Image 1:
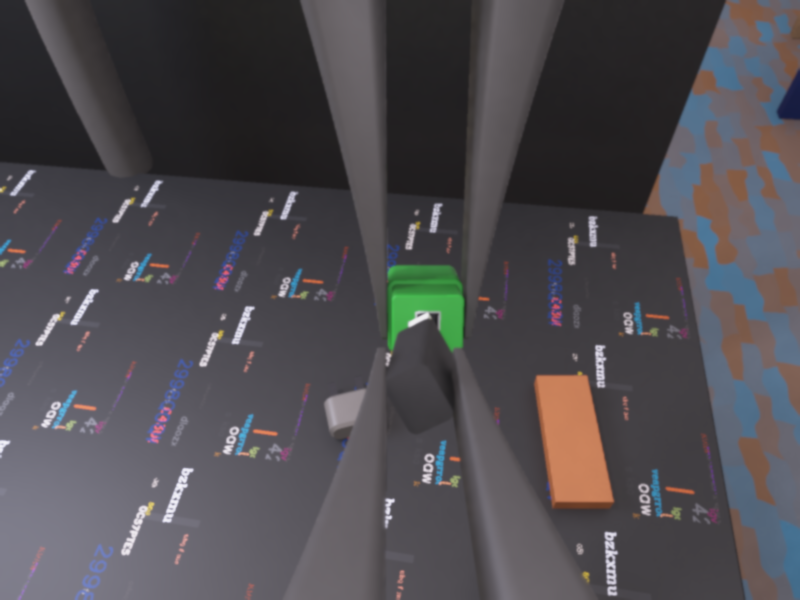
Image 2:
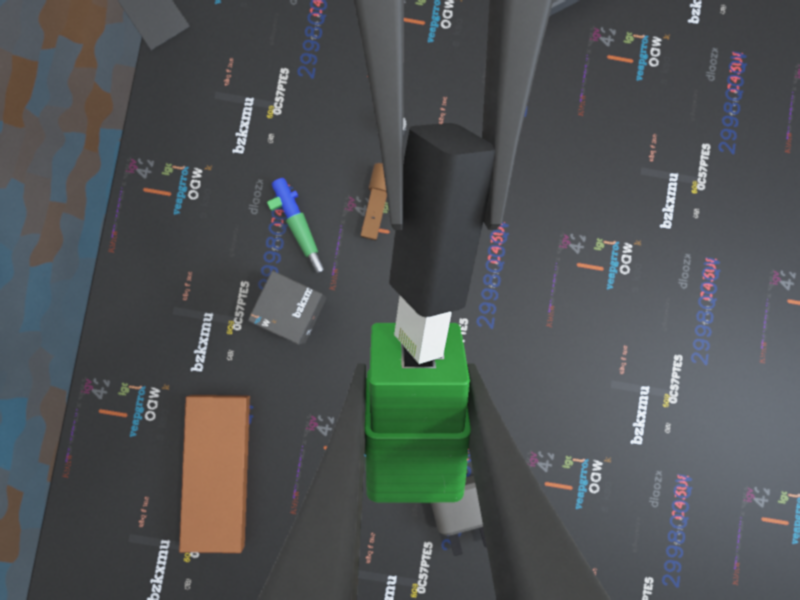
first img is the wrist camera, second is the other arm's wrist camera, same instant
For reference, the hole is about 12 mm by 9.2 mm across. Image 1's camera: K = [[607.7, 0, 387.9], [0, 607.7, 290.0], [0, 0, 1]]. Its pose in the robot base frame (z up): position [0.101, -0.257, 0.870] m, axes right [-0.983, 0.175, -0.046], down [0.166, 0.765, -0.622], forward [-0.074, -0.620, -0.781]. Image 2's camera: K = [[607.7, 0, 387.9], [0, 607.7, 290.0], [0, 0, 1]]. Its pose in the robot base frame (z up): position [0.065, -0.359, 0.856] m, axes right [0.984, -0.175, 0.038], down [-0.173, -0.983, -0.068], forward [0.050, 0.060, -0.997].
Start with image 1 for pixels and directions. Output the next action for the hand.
Tilt the grasped piece's tail end 6 degrees right, pivoting on its leading end. Twist it 29 degrees clockwise, as seen from its tail end. Then guide it straight in.
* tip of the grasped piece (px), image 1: x=427, y=332
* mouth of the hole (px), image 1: x=427, y=331
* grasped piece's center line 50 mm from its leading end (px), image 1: x=418, y=396
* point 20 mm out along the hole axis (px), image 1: x=431, y=352
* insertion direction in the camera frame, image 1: [0.00, -0.24, 0.97]
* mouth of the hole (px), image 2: x=417, y=350
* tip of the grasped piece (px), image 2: x=417, y=346
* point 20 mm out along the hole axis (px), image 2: x=420, y=281
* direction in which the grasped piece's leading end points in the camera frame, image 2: [-0.10, 0.83, 0.55]
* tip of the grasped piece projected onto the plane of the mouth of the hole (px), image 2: x=417, y=350
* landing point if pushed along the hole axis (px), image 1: x=427, y=330
